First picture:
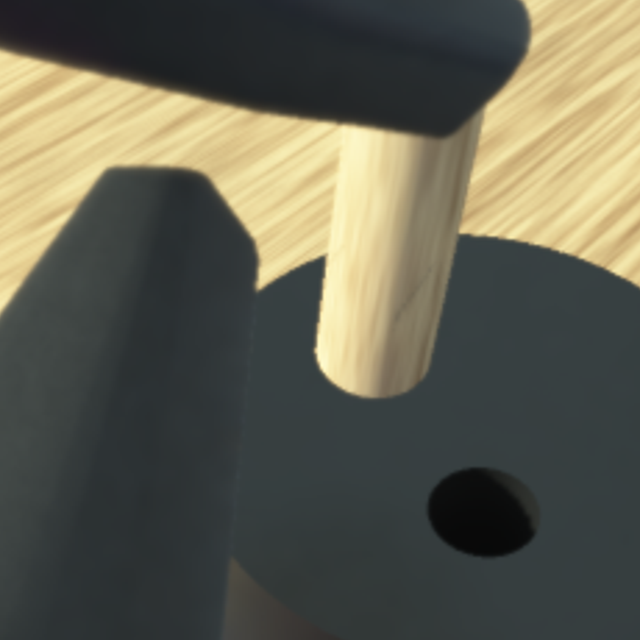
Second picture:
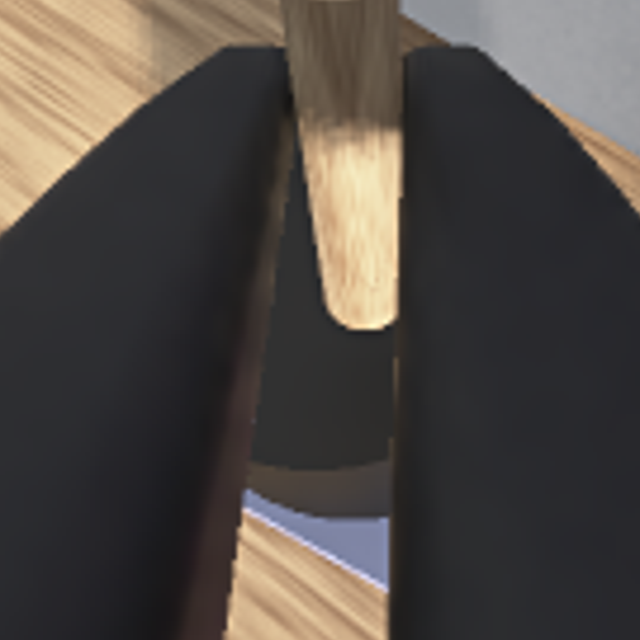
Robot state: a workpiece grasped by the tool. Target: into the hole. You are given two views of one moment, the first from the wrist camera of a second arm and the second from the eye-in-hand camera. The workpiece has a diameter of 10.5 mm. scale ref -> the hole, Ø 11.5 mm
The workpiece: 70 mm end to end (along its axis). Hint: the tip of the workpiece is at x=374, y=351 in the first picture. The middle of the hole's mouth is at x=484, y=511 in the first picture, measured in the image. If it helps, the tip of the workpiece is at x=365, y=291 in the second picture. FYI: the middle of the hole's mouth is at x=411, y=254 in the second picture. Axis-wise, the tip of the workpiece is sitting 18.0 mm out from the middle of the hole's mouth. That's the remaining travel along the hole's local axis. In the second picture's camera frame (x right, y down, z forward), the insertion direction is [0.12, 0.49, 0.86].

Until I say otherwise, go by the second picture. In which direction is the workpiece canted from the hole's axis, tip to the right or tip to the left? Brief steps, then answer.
Tip at x=365, y=291
50 mm back along its center line: x=347, y=81
If it were straight, that would be at x=283, y=95
The difference has a component of 65.0 px to the right
At about 10.59 px/mm, that's 65.0 / 10.59 = 6.1 mm
Its rear end leans asin(6.1 / 50) = 7° that way, so its tip points to the left
=> left
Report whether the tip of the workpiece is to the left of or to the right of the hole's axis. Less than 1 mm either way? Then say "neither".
left
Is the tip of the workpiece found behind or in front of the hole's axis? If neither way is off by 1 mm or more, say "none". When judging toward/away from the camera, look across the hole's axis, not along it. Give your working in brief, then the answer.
The second picture: tip at x=365, y=291, hole at x=411, y=254
The first picture: tip at x=374, y=351, hole at x=484, y=511
Let g be the gap along the axis, d the offset away from the second picture's camera, and s the offset to the right in the second picture
s ≈ -7.4 mm
In the second picture it looks -2.6 mm out along the axis: 0.41 g + 0.91 d + 0.04 s = -2.6
In the first picture it looks 12.3 mm out along the axis: 0.63 g + 0.38 d - 0.68 s = 12.3
Solving: g = 17.9 mm, d = -10.6 mm
=> in front
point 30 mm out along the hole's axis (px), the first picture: x=529, y=296
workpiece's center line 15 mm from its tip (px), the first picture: x=392, y=245
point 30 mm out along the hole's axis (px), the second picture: x=380, y=158
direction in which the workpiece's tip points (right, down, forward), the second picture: [0.00, 0.52, 0.86]
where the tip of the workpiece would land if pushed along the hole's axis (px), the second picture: x=386, y=339
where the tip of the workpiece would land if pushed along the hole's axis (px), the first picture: x=359, y=476
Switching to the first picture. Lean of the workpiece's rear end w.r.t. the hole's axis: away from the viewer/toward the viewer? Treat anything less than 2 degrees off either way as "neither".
toward
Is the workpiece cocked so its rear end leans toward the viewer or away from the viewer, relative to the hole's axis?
toward
